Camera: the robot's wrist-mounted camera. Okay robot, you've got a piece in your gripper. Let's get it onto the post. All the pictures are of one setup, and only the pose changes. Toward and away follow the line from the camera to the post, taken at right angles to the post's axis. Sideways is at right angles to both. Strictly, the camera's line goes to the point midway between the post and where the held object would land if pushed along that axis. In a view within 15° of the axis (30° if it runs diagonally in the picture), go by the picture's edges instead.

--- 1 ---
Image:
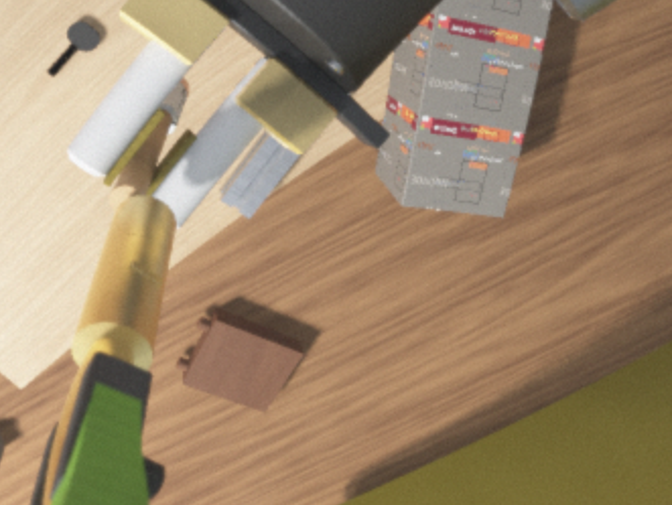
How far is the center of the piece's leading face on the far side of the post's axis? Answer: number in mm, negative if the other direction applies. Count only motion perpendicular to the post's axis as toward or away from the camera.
+2.4
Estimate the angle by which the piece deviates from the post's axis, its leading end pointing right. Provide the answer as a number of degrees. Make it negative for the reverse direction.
-1
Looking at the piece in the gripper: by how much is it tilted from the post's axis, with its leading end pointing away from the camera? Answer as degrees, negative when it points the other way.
-2
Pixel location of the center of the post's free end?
(125,201)

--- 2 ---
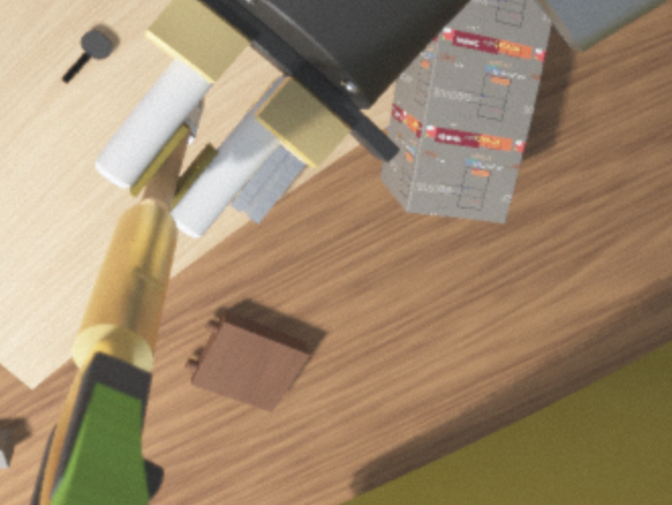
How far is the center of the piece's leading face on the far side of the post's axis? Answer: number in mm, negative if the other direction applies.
0.0
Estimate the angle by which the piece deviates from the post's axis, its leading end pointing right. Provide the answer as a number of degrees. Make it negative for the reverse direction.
0
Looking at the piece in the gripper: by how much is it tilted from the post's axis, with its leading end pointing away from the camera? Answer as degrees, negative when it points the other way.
0
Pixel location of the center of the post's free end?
(153,212)

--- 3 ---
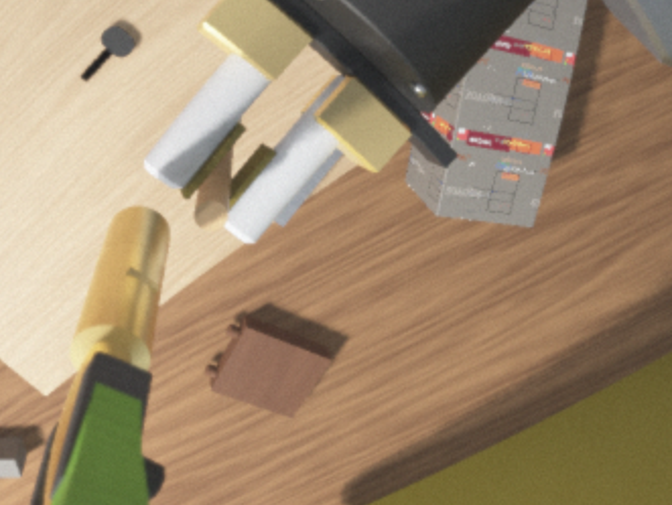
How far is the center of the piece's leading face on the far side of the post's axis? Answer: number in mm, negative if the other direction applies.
+7.9
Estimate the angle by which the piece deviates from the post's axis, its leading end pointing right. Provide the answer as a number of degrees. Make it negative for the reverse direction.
-1
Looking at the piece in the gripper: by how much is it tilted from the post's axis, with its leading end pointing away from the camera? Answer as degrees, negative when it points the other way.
+1
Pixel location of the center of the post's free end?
(210,216)

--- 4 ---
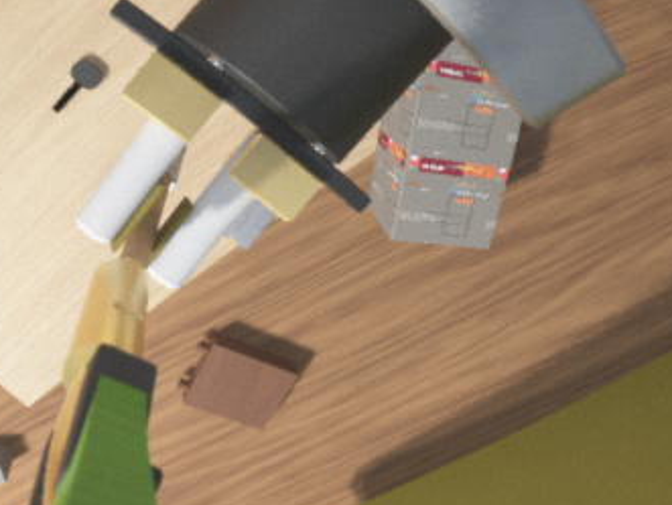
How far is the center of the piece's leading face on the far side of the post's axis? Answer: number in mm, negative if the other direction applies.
-0.5
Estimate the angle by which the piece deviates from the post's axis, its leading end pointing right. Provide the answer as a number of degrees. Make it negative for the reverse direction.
-2
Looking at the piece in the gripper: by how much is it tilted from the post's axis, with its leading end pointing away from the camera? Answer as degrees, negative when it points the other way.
+14
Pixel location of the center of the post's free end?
(130,270)

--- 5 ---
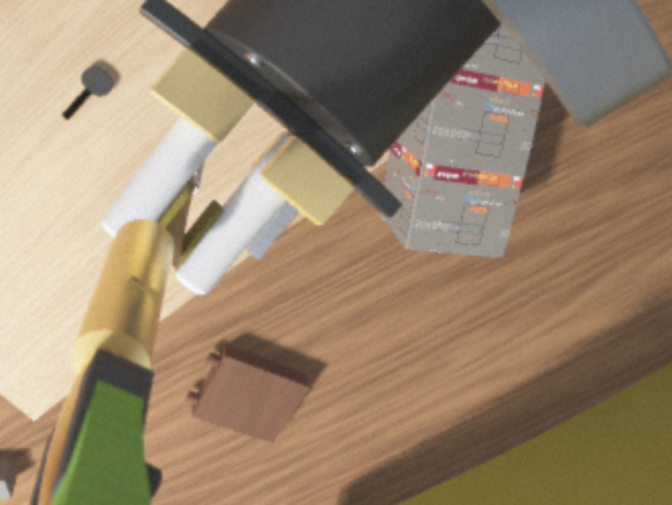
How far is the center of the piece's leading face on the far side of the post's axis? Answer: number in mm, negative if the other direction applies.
-8.6
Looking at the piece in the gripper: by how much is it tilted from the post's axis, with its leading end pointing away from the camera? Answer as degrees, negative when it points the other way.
+2
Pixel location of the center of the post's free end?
(160,274)

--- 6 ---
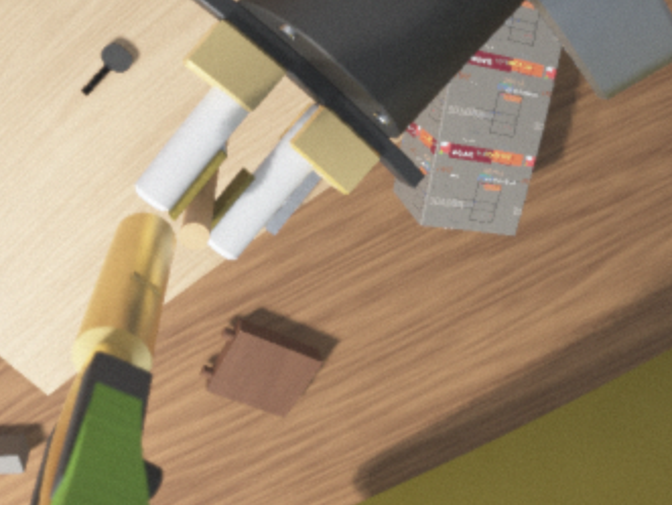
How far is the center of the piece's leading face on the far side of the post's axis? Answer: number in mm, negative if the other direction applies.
-3.7
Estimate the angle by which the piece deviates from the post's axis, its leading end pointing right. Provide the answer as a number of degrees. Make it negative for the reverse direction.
0
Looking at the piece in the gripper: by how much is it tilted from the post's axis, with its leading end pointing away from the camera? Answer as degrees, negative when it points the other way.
+2
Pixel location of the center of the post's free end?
(194,236)

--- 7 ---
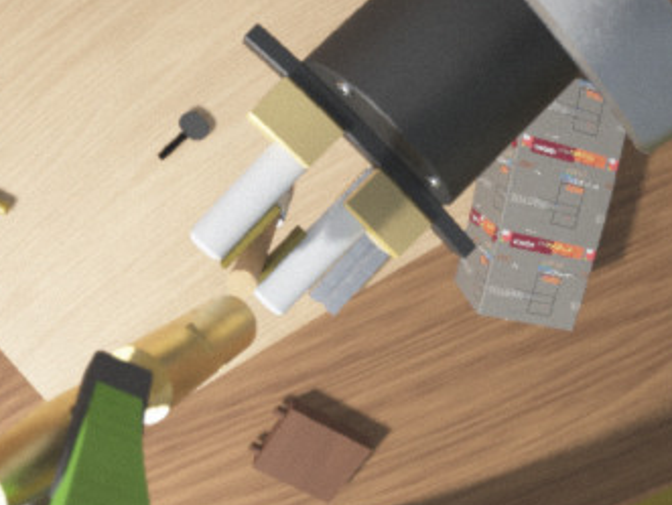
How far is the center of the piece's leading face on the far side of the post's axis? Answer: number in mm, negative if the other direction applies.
+3.8
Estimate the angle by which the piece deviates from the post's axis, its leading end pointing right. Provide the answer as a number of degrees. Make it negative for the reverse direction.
+16
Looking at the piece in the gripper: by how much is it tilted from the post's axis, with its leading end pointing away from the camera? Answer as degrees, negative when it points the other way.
+9
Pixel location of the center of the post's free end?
(241,284)

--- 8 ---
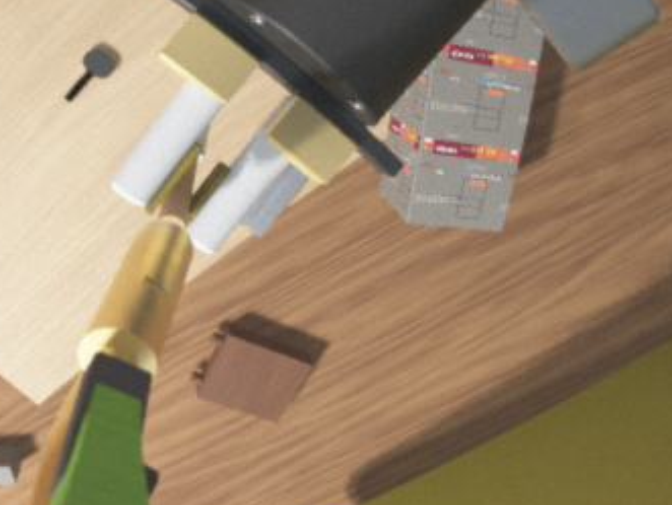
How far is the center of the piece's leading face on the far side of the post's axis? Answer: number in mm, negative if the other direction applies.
-1.5
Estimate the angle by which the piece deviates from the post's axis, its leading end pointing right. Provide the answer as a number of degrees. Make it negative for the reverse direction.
+5
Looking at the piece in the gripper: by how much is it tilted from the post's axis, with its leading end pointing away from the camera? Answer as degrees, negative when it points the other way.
+2
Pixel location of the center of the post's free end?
(170,229)
